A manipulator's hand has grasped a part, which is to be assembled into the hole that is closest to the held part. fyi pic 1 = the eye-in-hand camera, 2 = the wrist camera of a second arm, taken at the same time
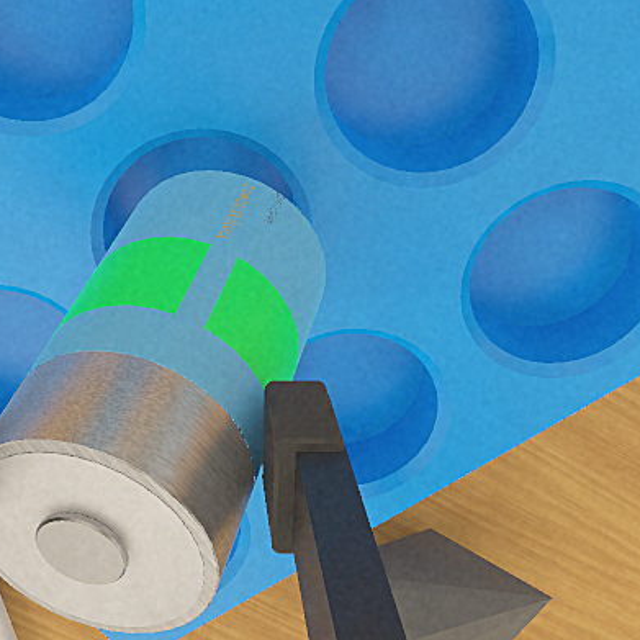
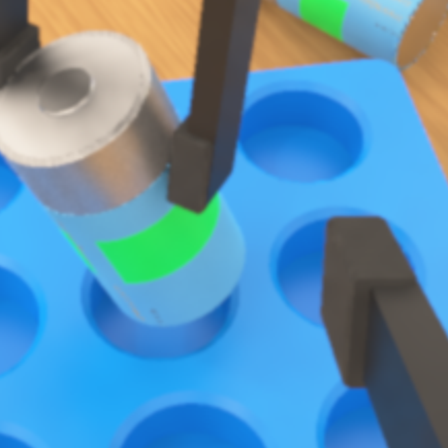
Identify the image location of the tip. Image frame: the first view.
(224, 260)
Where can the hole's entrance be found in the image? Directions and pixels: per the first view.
(201, 237)
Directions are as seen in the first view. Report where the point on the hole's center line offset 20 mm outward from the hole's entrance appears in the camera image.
(203, 287)
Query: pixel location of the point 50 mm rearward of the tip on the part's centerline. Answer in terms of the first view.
(116, 479)
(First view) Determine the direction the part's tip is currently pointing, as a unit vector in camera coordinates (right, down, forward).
[0.30, -0.61, 0.73]
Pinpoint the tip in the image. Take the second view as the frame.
(176, 263)
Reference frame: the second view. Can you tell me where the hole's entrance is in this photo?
(160, 291)
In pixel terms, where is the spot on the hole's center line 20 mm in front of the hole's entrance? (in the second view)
(160, 242)
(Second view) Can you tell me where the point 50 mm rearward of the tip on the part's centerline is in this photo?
(90, 130)
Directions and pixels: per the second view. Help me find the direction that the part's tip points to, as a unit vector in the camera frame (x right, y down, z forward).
[0.35, 0.57, 0.74]
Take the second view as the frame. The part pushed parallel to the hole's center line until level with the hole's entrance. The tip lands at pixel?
(175, 293)
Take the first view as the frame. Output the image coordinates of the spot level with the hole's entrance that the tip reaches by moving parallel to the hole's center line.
(222, 231)
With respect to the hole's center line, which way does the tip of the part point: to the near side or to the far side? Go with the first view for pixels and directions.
near side
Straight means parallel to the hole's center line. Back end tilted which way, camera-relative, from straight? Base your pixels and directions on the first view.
Away from the camera.
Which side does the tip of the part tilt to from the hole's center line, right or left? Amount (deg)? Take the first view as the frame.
right, 18 degrees
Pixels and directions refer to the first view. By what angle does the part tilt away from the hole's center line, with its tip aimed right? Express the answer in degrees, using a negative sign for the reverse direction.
18
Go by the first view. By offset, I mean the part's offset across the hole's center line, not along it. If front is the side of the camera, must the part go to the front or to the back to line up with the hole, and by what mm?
To the back, 0.9 mm.
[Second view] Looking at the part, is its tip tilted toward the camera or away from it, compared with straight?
away
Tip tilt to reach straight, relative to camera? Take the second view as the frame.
2° toward the camera.
